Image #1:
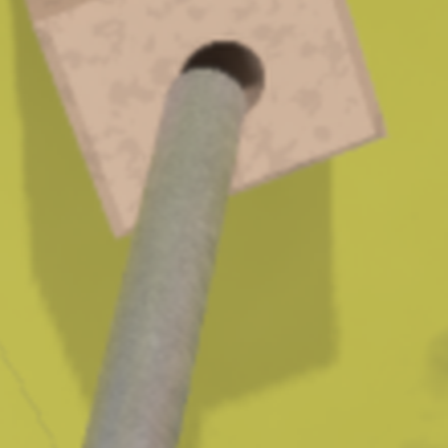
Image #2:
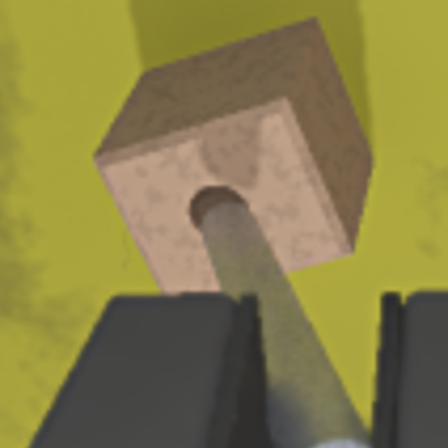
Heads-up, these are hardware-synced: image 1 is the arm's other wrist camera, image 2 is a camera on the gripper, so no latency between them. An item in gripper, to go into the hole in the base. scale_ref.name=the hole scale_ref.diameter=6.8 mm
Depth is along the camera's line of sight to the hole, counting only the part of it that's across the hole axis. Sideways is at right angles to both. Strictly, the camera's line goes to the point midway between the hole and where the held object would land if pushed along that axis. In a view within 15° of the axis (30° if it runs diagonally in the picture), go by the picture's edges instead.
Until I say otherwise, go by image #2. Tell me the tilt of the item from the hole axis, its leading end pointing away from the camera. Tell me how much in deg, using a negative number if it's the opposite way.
19.6
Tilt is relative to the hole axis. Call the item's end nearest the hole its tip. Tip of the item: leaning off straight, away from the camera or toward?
Away
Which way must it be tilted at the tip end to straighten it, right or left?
right
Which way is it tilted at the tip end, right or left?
left
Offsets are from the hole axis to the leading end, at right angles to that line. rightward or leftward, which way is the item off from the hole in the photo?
rightward
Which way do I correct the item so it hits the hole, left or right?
left
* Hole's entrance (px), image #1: (221, 82)
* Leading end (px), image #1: (205, 103)
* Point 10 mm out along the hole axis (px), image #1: (243, 134)
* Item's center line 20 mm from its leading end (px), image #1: (167, 276)
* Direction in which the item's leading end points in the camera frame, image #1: [0.19, -0.73, 0.66]
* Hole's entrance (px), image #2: (219, 213)
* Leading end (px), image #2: (230, 230)
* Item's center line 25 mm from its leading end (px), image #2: (255, 289)
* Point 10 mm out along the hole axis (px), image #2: (202, 256)
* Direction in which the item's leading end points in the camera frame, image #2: [-0.26, -0.33, 0.91]
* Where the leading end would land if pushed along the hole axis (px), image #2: (236, 214)
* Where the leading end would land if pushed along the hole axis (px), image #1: (197, 83)
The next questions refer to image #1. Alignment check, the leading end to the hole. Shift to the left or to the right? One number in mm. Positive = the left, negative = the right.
-1.7
